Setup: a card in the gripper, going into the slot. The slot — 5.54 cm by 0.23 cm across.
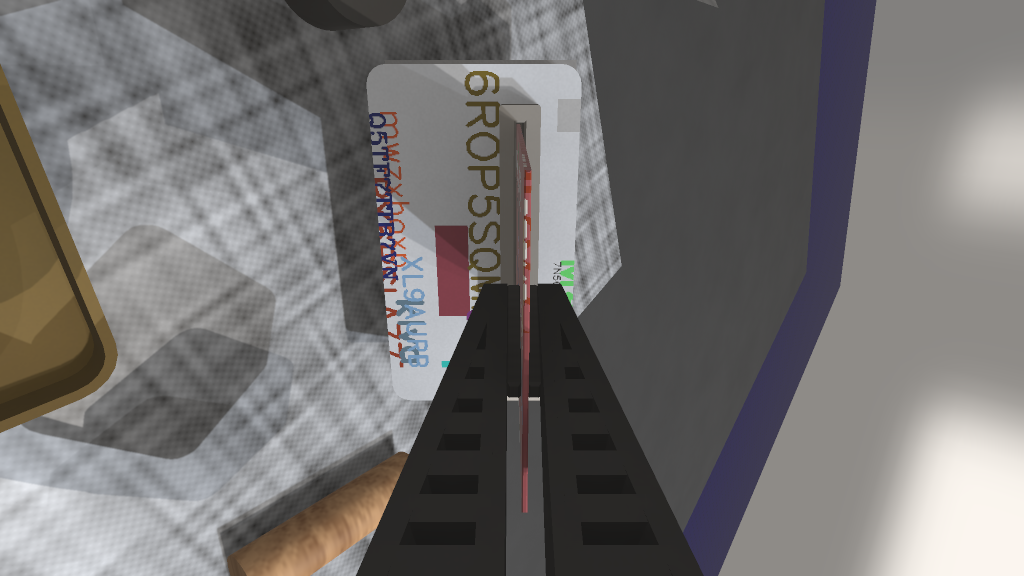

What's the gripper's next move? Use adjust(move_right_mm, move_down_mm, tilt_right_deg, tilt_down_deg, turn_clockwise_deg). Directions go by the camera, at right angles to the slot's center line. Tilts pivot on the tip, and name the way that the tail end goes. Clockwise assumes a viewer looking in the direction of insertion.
adjust(0.5, 0.4, 0, 0, 0)
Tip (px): (517, 220)
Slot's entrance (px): (519, 222)
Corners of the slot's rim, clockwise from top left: (515, 123), (524, 123), (522, 309), (515, 309)
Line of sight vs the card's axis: 13°
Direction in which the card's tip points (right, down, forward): [0.00, -0.35, 0.94]
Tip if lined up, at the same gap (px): (519, 222)
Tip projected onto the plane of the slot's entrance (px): (517, 220)
